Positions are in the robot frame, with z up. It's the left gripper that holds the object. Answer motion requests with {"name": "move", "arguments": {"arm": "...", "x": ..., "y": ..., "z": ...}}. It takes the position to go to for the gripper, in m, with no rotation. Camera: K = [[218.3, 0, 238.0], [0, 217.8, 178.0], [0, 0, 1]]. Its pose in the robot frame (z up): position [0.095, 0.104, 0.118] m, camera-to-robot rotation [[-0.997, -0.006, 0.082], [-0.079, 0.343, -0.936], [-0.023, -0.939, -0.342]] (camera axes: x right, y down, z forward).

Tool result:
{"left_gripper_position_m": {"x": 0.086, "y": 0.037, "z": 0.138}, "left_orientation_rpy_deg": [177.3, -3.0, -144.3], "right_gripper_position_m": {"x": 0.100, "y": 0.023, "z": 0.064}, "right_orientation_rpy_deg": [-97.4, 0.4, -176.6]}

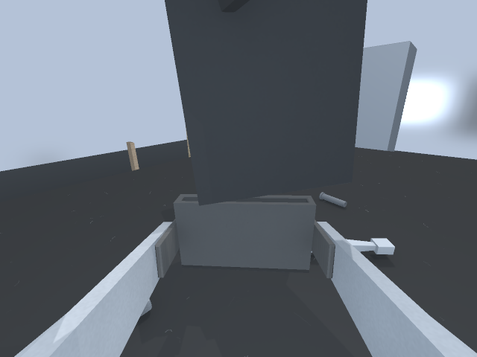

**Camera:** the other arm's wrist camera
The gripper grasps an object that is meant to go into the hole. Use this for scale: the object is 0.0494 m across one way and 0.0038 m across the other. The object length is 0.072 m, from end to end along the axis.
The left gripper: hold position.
{"name": "move", "arguments": {"arm": "left", "x": 0.086, "y": 0.037, "z": 0.138}}
